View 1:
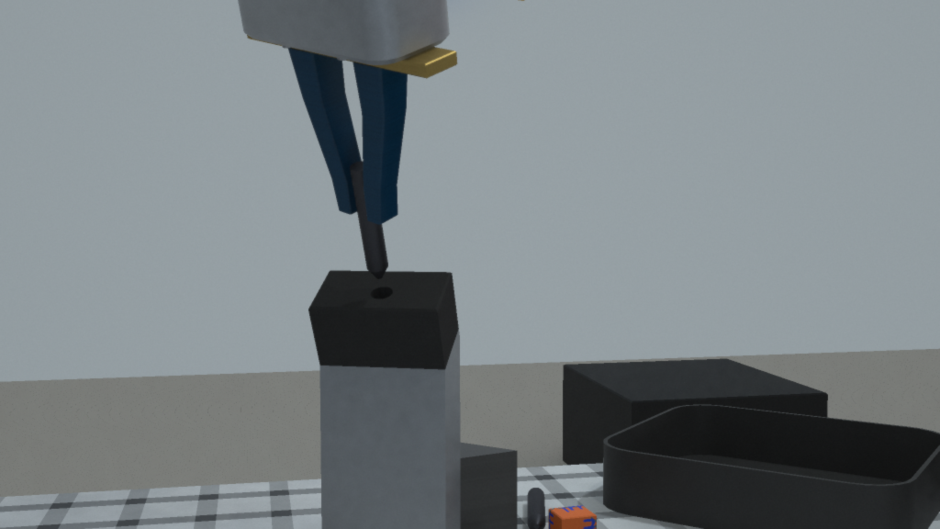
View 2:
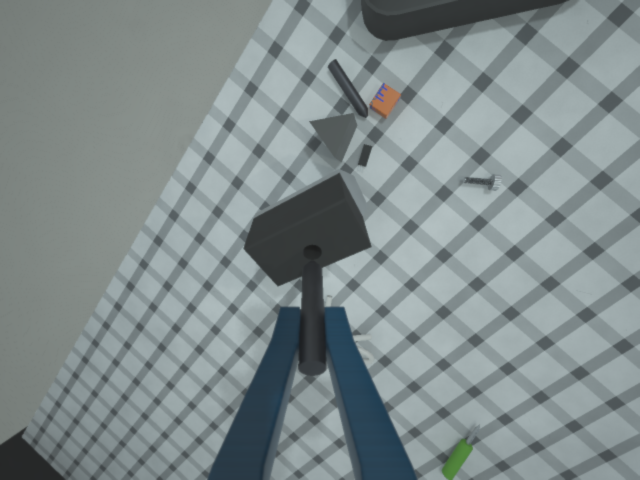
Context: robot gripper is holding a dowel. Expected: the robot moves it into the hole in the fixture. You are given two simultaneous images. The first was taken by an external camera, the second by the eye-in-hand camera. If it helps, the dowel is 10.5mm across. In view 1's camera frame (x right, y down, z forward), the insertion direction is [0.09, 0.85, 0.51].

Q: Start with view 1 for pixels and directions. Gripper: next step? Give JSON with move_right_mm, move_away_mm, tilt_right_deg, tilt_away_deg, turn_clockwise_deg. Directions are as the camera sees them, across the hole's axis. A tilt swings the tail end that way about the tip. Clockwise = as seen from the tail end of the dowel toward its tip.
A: {"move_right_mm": -0.1, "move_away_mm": 0.0, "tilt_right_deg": 0, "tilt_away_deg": 0, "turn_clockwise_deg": 0}
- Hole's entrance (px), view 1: (381, 292)
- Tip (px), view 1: (379, 277)
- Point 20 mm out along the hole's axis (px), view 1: (375, 257)
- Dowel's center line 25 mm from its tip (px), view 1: (372, 232)
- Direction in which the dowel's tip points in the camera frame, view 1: [0.10, 0.85, 0.51]
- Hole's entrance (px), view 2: (312, 252)
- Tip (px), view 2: (312, 262)
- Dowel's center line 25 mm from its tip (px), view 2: (312, 297)
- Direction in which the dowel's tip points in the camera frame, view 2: [0.00, -0.60, 0.80]
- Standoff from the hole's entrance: 8.8 mm
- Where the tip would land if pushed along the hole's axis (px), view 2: (312, 252)
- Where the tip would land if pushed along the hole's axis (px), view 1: (381, 292)
